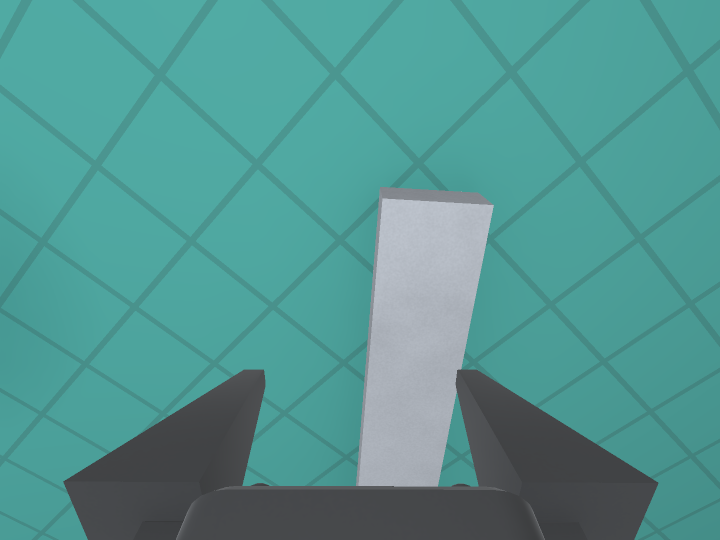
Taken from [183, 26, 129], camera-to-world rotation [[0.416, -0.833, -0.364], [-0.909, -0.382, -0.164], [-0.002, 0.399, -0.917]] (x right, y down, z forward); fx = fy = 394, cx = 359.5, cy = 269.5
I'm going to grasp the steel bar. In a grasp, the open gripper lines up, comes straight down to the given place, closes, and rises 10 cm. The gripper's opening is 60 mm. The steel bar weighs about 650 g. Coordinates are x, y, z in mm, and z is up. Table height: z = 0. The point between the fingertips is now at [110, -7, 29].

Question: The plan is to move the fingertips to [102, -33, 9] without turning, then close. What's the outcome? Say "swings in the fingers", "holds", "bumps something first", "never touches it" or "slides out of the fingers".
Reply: holds

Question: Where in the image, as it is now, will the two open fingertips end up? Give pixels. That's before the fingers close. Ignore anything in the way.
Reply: [334, 379] and [492, 380]

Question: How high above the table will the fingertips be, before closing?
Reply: 9 mm
